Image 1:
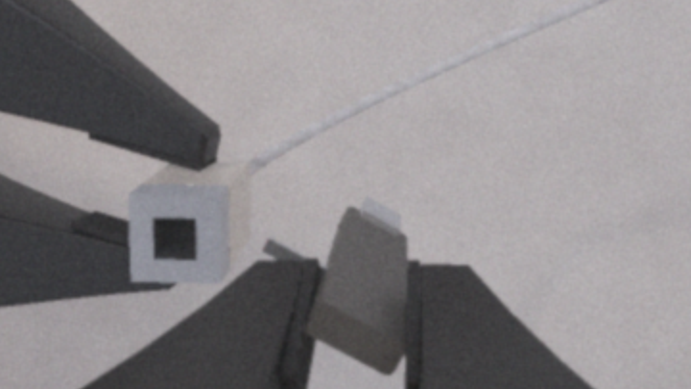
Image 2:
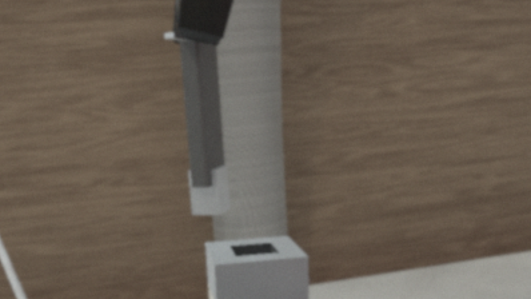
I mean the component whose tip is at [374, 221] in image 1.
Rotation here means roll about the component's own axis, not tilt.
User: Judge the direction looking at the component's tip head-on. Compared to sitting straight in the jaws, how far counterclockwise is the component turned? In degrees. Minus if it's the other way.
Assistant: 27.8

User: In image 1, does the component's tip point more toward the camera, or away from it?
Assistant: Away

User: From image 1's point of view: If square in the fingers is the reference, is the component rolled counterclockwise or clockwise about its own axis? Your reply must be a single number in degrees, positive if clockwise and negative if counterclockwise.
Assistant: 27.8

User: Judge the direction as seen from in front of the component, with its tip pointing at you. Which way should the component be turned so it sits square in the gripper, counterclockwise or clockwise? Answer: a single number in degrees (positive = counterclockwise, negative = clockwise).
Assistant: -27.8
